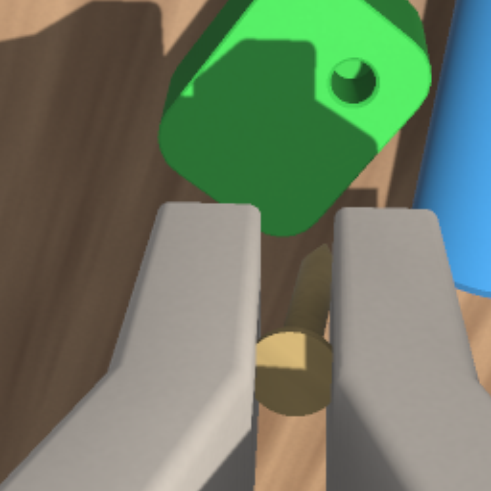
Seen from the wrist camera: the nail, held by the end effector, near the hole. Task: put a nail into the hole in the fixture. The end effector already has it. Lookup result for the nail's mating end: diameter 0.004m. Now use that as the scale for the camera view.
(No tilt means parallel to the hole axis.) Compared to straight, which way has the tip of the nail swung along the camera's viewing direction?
Away from the camera

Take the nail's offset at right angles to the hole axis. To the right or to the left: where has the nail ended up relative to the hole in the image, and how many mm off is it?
To the left, 4.0 mm

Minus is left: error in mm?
-4.0 mm

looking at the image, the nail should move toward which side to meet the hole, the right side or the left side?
the right side

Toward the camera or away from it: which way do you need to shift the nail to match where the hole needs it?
Toward

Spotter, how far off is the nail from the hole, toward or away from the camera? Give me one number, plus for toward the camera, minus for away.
-2.9 mm

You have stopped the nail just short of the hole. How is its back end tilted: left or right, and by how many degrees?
Left, 6°

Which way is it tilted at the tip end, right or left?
right
